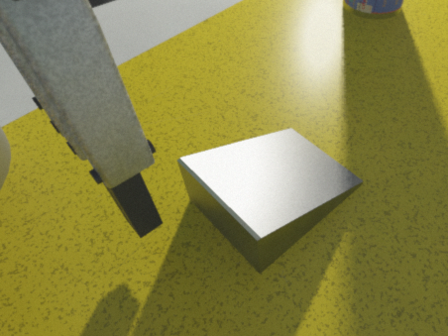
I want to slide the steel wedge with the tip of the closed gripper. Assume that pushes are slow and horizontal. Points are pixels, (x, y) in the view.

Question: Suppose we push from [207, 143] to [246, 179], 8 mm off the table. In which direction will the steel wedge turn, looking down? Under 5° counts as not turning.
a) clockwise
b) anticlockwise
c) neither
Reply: c
